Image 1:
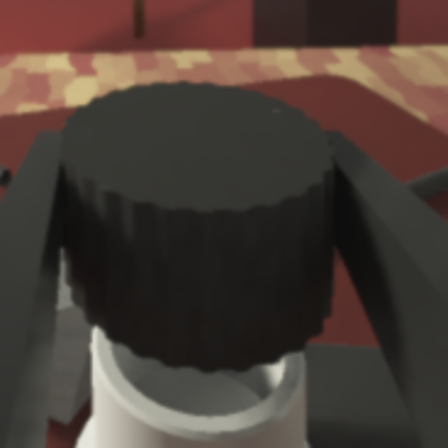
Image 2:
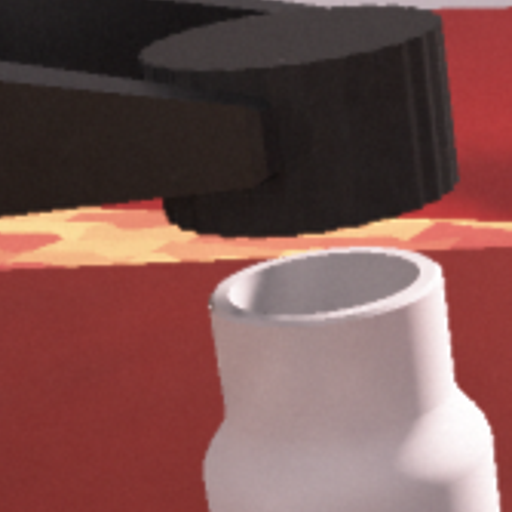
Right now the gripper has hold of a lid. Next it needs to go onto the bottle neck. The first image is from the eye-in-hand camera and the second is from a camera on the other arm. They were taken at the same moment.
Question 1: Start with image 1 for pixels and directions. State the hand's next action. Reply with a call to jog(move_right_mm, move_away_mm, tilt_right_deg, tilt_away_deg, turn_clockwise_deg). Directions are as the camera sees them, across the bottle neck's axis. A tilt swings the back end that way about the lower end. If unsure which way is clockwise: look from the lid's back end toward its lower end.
jog(0.0, 0.0, 0, 0, 0)
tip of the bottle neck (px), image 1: (195, 341)
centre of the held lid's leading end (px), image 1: (194, 266)
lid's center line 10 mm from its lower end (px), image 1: (192, 197)
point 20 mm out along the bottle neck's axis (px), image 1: (192, 204)
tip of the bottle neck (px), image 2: (324, 282)
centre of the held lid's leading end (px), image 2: (312, 193)
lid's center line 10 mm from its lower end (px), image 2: (301, 111)
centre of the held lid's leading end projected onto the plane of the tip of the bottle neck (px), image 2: (324, 282)
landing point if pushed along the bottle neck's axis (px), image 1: (195, 342)
